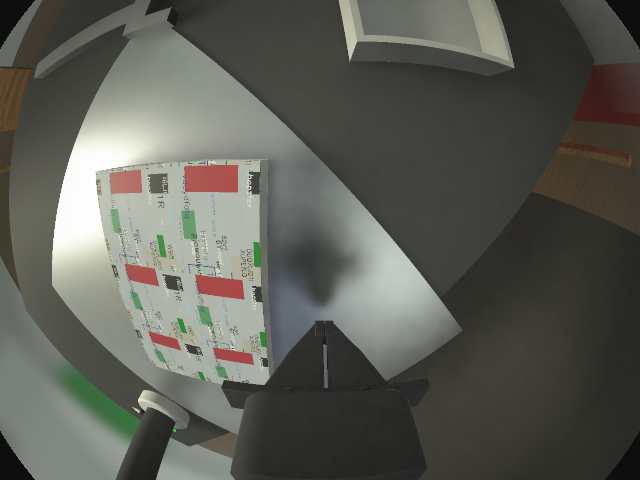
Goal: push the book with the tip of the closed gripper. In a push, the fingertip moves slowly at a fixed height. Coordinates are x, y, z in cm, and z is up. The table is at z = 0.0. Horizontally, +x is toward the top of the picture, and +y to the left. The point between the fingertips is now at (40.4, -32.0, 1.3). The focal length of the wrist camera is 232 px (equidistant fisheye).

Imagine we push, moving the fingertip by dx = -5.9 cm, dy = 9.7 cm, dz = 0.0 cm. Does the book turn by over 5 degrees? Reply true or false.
true

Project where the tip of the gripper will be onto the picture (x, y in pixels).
(215, 366)

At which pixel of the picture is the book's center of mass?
(184, 295)

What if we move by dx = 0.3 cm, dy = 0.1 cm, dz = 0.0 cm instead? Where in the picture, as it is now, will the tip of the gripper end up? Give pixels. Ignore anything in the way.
(323, 322)

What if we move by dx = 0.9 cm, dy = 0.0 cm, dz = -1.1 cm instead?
(323, 305)
